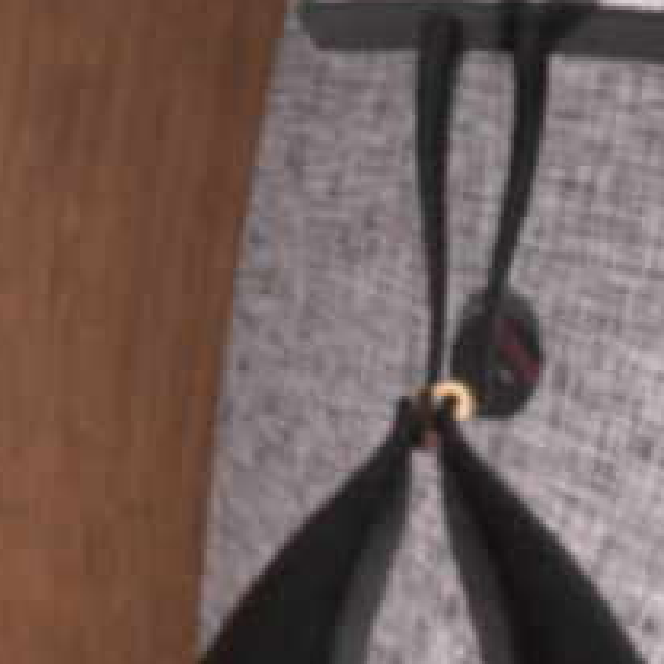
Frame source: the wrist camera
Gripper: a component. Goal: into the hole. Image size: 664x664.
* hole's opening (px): [449, 401]
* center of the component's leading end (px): [426, 396]
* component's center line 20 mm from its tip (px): [426, 410]
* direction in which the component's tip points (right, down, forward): [-0.01, -0.03, 1.00]
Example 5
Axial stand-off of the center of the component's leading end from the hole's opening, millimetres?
Unclear when looking along the axis: roughly 1 to 19 mm. A look from the side would help.
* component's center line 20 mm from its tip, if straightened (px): [412, 398]
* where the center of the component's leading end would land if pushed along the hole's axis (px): [432, 394]
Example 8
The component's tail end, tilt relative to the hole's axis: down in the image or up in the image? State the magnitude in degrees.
7° down
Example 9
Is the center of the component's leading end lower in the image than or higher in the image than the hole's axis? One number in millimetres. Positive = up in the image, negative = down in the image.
1.5
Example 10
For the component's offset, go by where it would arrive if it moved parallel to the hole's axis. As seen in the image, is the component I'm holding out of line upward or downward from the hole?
upward
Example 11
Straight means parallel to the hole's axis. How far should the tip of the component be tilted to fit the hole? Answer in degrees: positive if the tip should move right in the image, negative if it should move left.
+8°
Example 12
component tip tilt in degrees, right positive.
-8
